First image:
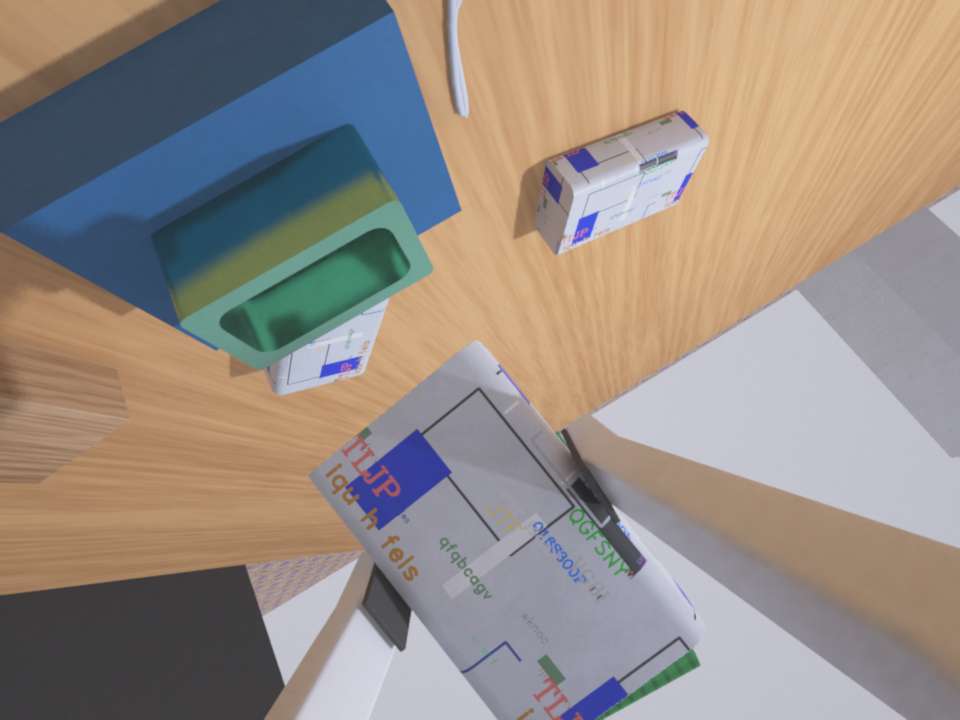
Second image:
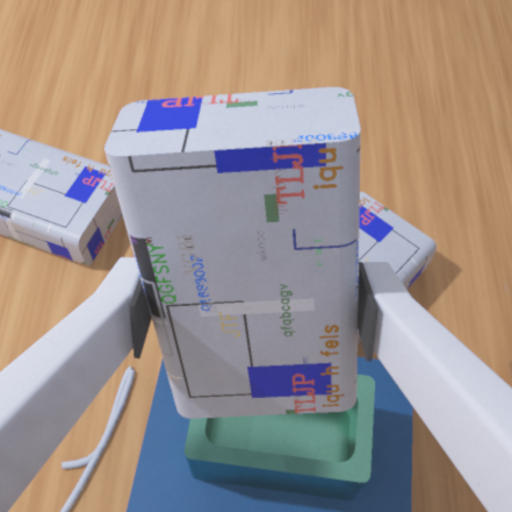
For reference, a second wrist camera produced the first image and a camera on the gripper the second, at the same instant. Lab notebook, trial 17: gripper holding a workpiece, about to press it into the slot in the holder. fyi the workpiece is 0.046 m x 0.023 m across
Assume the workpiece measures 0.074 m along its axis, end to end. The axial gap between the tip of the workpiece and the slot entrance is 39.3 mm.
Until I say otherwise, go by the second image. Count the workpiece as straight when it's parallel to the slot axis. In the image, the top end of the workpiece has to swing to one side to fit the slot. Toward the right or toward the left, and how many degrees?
Toward the right, 9°
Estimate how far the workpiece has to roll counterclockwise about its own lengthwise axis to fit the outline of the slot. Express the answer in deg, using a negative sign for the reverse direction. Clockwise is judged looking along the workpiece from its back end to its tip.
-8
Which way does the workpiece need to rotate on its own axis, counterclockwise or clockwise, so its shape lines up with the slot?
Clockwise
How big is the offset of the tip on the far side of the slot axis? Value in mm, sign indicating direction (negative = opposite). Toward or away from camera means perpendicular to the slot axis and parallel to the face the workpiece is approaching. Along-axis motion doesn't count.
-4.0
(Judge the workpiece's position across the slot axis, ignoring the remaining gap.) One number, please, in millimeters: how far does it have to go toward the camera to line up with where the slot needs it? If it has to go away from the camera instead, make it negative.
-4.0 mm
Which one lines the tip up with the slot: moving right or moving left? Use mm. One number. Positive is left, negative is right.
-5.9
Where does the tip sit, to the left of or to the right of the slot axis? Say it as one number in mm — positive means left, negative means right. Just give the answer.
5.9
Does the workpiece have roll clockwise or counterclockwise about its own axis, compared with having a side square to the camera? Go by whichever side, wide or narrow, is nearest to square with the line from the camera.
Clockwise
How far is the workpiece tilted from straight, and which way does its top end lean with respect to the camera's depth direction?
19 degrees, top end away from the camera
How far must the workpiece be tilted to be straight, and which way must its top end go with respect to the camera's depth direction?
19 degrees, top end toward the camera
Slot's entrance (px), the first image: [321, 294]
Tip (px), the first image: [399, 405]
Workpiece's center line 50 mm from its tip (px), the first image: [539, 582]
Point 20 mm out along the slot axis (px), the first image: [350, 355]
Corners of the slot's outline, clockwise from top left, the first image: [209, 321], [385, 221], [415, 271], [266, 356]
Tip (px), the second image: [266, 380]
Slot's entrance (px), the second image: [282, 415]
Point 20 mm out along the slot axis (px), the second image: [286, 393]
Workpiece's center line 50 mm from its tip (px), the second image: [246, 223]
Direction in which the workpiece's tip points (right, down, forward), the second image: [0.07, 0.76, 0.65]
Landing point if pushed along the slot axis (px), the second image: [263, 425]
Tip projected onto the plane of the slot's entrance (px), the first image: [334, 275]
